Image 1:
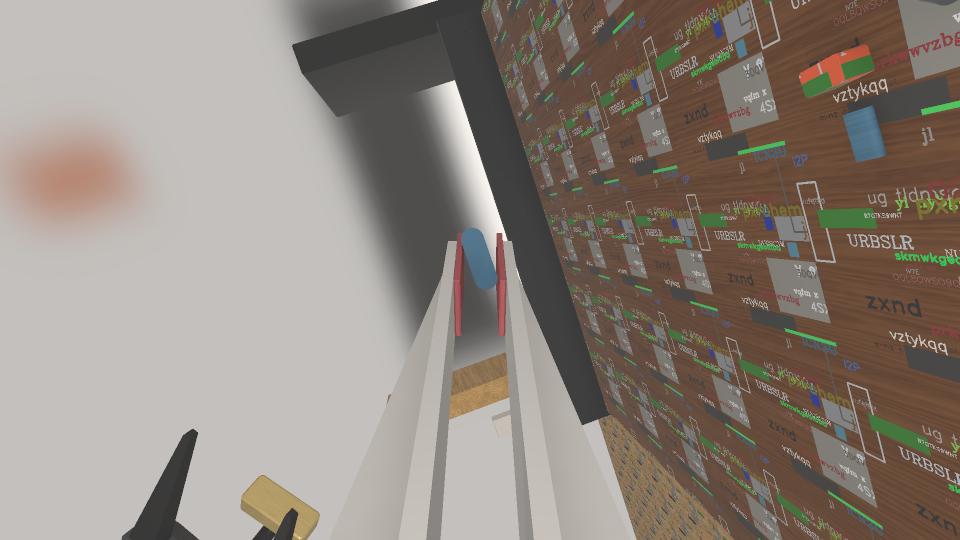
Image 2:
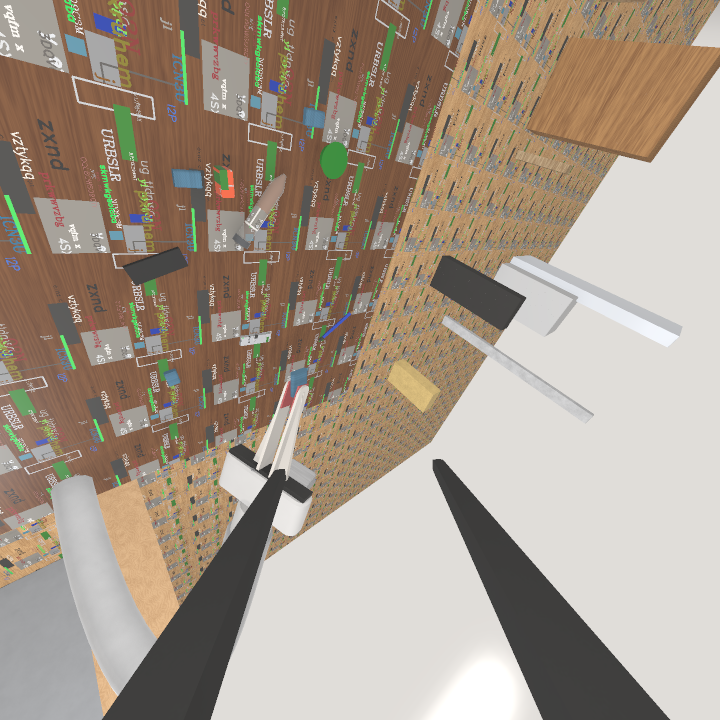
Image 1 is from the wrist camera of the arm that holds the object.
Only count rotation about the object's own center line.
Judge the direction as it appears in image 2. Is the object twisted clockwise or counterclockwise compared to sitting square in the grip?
clockwise
